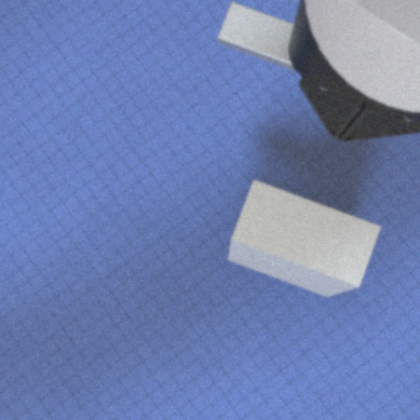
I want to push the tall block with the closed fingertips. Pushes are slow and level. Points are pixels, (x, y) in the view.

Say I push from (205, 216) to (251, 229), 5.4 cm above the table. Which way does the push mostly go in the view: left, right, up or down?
right

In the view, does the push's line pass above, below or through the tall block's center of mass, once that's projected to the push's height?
Through it

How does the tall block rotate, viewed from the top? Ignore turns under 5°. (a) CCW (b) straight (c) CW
b
